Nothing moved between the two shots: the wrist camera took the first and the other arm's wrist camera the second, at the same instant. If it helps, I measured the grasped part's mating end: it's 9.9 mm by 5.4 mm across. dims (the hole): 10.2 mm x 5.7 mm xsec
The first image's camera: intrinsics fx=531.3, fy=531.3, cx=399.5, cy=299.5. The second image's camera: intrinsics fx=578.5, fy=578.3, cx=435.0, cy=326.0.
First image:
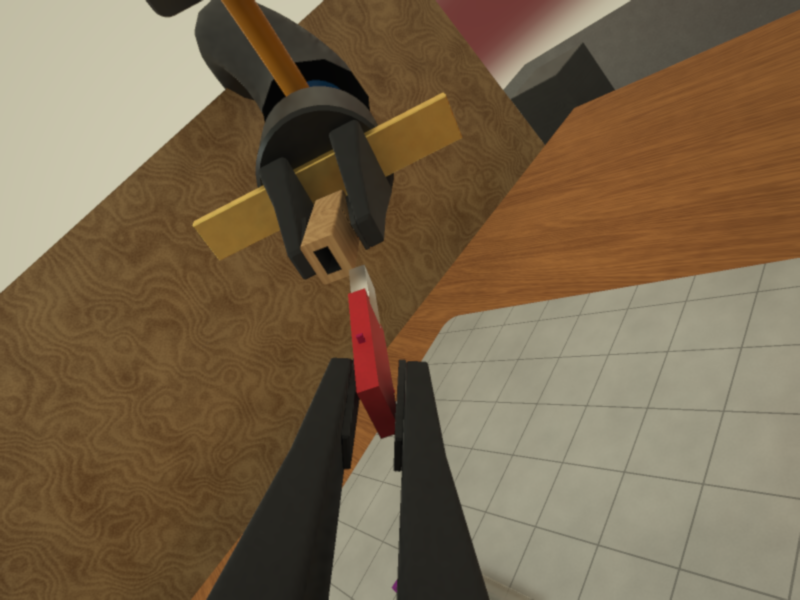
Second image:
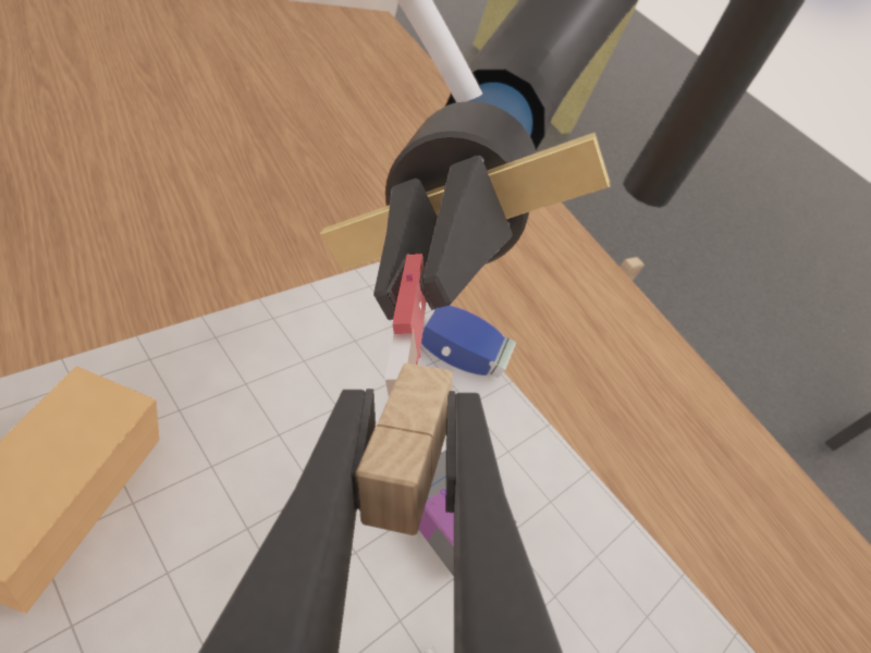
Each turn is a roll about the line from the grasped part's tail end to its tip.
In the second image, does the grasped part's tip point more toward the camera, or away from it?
Toward

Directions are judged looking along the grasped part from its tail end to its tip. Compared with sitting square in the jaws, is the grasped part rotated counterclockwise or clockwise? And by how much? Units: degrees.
Counterclockwise, 19°

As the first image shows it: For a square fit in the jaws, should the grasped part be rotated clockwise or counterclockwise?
Clockwise
